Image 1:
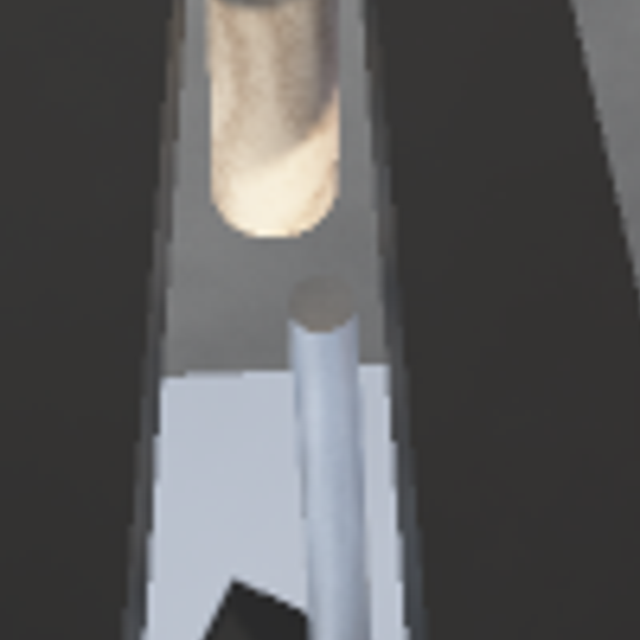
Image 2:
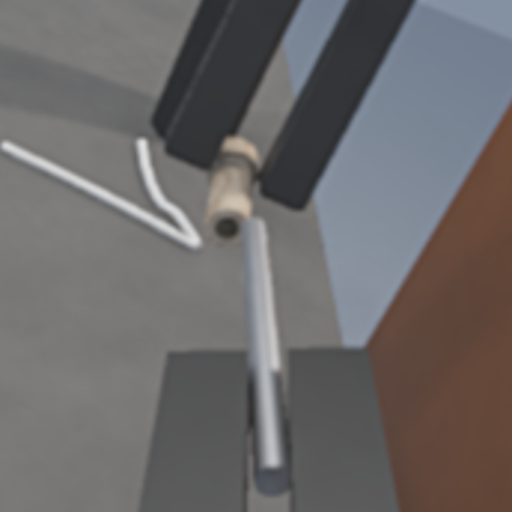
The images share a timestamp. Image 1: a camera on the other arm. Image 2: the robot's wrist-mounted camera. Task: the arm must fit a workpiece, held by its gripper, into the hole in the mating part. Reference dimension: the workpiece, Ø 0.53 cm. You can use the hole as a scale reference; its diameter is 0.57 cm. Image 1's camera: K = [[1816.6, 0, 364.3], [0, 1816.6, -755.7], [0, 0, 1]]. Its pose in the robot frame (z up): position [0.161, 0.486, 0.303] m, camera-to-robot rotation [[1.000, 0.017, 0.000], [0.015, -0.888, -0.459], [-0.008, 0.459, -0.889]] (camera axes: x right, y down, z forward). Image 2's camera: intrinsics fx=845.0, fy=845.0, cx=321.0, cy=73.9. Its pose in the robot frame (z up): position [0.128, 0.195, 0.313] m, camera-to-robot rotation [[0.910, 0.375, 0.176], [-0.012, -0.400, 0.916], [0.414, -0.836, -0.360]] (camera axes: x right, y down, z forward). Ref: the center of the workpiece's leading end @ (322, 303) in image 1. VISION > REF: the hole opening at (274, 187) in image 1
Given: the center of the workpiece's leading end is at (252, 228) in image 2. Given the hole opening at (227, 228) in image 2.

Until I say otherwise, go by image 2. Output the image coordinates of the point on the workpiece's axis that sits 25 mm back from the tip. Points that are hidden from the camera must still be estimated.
(257, 292)

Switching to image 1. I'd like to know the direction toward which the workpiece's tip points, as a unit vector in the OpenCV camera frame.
[-0.04, -0.94, -0.33]

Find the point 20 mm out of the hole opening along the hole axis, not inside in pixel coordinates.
(274, 368)

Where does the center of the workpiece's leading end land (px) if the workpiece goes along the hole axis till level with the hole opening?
(322, 243)

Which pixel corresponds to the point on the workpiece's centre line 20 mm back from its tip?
(332, 486)

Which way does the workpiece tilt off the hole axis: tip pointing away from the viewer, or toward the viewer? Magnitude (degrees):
1° away

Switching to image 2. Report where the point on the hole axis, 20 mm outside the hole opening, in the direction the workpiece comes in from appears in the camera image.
(223, 275)

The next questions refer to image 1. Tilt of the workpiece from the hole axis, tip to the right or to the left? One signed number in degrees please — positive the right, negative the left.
-3

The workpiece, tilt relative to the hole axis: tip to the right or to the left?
Left

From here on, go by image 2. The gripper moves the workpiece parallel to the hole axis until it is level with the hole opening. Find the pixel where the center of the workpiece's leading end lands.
(253, 215)

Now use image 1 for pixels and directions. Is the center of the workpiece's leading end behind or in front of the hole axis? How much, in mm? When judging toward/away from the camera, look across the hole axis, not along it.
5.3 mm in front

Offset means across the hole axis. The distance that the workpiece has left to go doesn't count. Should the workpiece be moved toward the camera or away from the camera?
away from the camera
